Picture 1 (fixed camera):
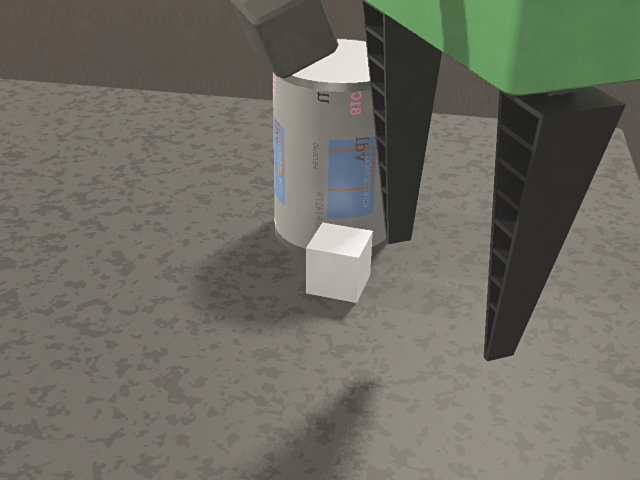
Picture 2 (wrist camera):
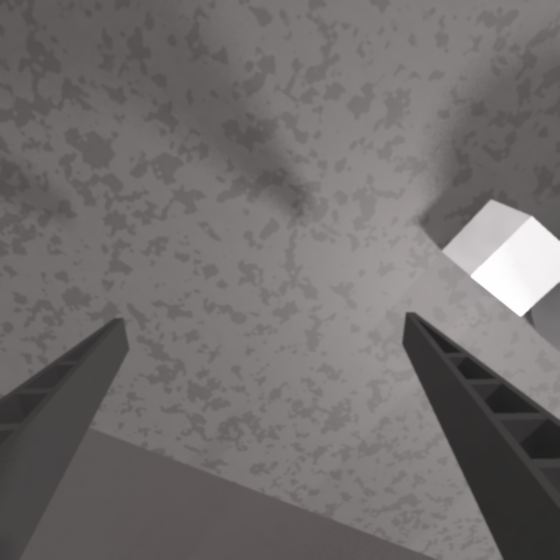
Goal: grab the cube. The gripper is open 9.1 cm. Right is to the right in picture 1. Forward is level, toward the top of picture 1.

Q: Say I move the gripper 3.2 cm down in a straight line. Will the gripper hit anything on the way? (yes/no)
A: no
